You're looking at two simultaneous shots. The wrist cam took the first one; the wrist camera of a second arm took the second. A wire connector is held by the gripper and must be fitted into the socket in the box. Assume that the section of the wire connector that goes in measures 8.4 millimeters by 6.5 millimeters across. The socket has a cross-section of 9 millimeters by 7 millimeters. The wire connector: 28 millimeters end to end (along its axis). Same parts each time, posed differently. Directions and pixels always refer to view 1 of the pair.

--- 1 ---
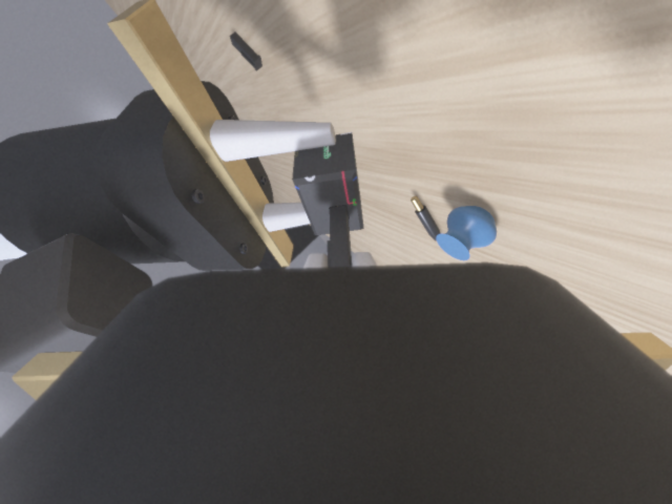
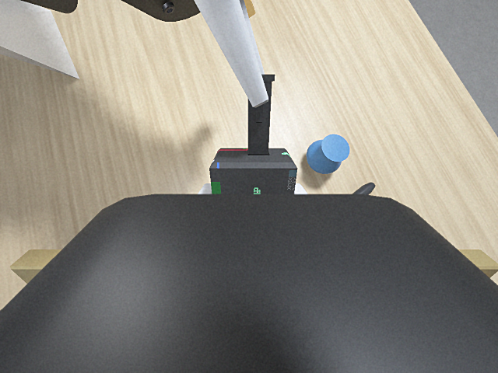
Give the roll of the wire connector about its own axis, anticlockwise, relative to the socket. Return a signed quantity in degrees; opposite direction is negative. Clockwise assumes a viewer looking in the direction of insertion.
0

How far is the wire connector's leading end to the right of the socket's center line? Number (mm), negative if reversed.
-0.1
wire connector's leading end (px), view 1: [339, 213]
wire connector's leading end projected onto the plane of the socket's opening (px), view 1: [339, 213]
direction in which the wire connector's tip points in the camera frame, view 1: [-0.03, -0.84, 0.54]

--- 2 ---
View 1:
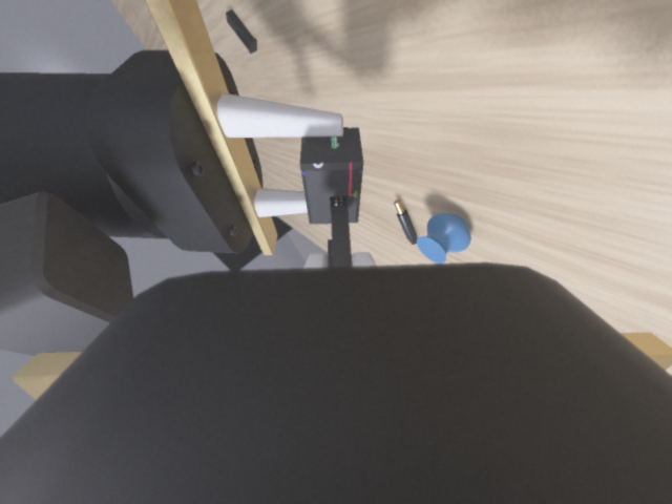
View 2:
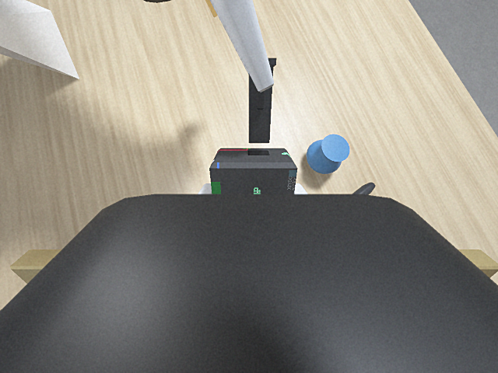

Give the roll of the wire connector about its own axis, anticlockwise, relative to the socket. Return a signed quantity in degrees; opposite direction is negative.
0

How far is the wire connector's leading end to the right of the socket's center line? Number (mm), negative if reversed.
0.0
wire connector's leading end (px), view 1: [339, 213]
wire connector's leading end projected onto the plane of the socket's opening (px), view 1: [338, 204]
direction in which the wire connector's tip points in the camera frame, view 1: [-0.03, -0.84, 0.54]

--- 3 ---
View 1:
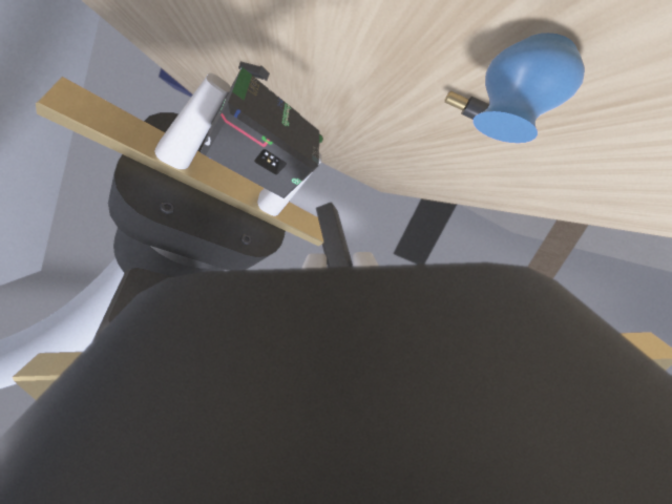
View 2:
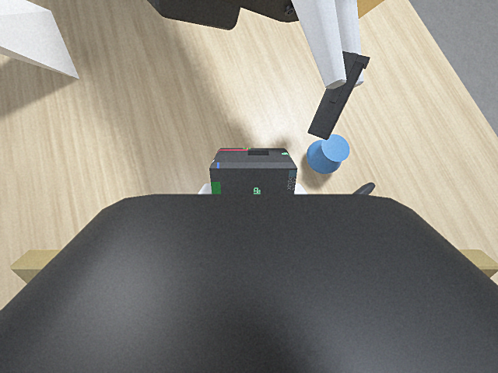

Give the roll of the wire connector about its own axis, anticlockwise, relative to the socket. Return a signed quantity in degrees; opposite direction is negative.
-28

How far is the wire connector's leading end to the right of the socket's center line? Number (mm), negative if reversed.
21.0
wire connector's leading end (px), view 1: [326, 209]
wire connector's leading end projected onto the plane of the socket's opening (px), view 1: [327, 195]
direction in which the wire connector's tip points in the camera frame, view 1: [-0.23, -0.91, 0.34]

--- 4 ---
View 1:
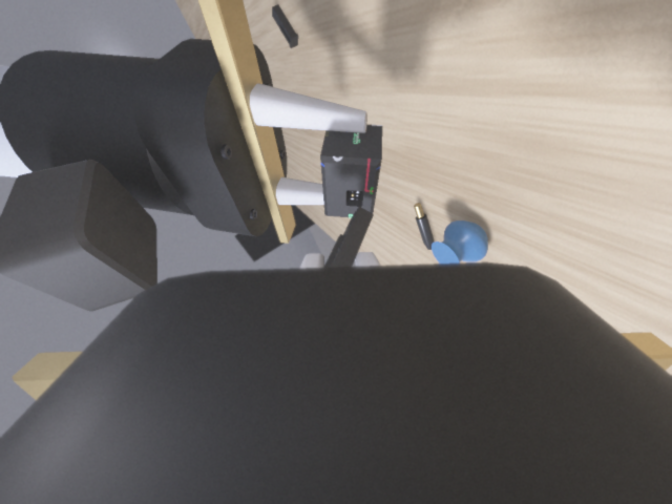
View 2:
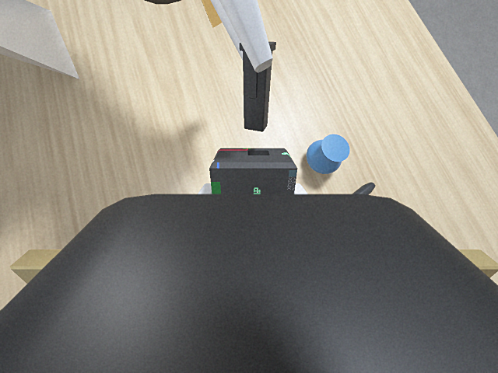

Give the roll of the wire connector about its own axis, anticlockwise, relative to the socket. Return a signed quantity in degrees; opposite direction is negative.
-20

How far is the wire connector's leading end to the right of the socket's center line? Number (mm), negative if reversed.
3.7
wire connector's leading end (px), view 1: [362, 215]
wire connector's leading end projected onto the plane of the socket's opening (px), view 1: [363, 197]
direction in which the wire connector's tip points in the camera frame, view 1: [0.37, -0.79, 0.49]
